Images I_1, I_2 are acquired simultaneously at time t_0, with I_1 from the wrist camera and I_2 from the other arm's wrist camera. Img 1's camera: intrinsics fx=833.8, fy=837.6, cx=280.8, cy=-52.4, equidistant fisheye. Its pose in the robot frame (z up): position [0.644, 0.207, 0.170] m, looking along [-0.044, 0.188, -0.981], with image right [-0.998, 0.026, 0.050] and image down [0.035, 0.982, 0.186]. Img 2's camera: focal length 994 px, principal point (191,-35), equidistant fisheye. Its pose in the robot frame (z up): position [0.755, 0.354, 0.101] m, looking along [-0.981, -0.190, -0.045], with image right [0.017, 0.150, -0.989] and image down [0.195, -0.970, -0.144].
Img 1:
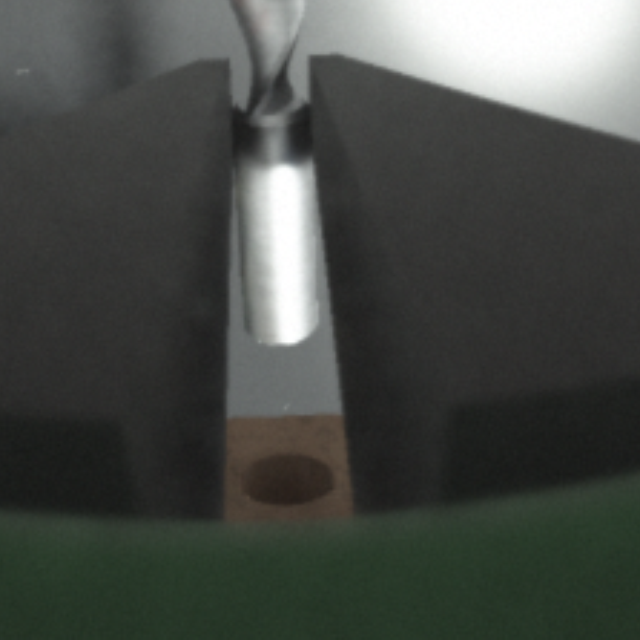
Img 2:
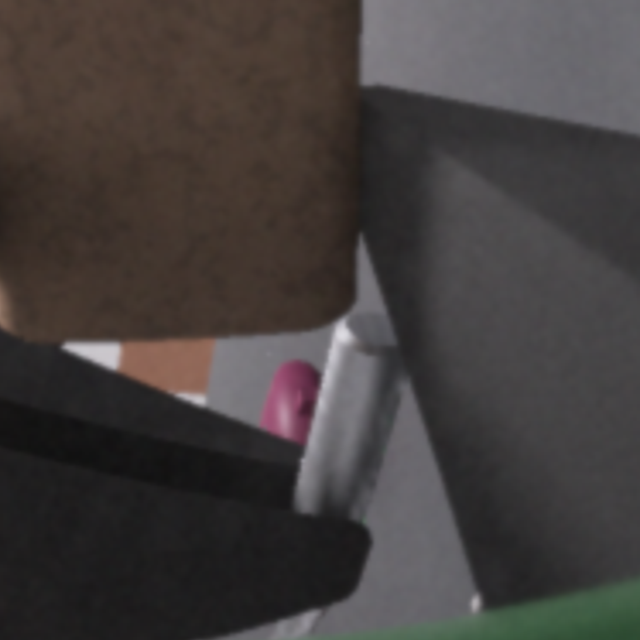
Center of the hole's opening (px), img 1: (286,473)
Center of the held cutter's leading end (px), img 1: (280,327)
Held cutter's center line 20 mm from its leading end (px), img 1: (275,217)
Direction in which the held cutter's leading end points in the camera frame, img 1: [0.04, 0.98, 0.18]
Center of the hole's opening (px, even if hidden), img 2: (207,263)
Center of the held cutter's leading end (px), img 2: (378,328)
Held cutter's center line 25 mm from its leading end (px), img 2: (340,469)
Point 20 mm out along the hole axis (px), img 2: (211,389)
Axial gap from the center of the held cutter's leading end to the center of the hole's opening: 12 mm
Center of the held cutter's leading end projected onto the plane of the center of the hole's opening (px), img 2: (381,251)
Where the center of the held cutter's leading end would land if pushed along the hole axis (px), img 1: (283,393)
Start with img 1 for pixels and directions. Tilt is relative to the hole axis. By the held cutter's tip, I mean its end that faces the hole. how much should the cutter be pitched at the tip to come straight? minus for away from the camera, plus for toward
+10°
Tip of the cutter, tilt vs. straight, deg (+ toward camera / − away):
-10°
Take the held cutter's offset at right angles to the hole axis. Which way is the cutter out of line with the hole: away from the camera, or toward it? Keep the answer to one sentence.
It is out of line away from the camera.
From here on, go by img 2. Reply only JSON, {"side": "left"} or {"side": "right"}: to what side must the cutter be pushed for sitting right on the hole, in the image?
{"side": "left"}
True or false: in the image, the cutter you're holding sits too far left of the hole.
False
